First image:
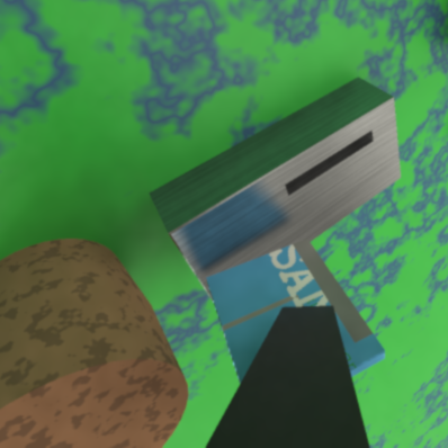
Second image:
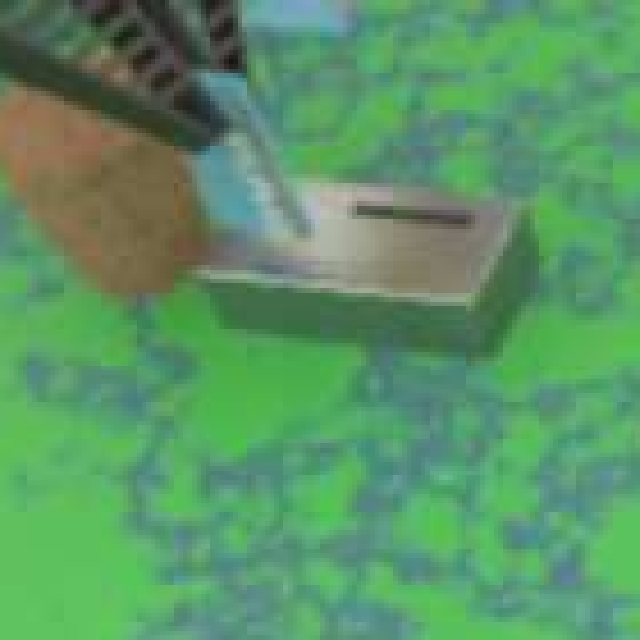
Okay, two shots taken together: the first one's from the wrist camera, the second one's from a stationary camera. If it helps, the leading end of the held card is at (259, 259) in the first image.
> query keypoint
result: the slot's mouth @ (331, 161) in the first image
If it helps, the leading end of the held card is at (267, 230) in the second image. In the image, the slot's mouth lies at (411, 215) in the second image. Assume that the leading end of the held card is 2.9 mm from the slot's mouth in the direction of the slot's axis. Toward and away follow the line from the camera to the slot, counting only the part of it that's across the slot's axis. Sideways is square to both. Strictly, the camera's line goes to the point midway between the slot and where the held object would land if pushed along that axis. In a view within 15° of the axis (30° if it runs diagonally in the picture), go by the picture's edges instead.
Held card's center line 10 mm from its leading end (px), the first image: (275, 291)
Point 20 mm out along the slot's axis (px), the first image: (389, 210)
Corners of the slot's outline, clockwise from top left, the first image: (284, 184), (372, 130), (373, 141), (288, 195)
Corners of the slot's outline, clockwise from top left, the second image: (355, 203), (475, 215), (468, 228), (348, 215)
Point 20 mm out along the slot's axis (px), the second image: (375, 126)
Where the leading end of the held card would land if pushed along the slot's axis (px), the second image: (273, 243)
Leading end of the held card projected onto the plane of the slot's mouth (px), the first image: (253, 251)

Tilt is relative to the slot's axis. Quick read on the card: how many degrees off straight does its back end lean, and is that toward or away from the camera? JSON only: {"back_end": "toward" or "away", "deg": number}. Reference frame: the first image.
{"back_end": "toward", "deg": 8}

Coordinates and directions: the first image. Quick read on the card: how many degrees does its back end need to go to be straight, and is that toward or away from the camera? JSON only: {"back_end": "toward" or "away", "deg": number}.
{"back_end": "away", "deg": 8}

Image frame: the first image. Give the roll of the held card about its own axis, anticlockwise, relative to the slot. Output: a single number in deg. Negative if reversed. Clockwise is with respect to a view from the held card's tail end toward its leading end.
-13

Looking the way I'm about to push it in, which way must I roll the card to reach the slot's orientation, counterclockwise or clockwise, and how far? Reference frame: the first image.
Counterclockwise, 13°.

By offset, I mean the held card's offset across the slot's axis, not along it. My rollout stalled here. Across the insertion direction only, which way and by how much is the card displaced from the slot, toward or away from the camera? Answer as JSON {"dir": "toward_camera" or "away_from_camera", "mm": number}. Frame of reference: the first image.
{"dir": "away_from_camera", "mm": 4.4}

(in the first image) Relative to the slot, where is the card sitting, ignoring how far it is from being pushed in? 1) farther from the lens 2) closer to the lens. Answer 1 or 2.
1

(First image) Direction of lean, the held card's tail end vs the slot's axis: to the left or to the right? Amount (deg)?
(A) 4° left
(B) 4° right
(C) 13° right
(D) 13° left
A

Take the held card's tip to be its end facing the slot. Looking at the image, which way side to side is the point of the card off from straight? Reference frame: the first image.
Right

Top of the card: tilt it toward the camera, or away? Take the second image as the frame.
Toward

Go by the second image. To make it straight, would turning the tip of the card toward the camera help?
No
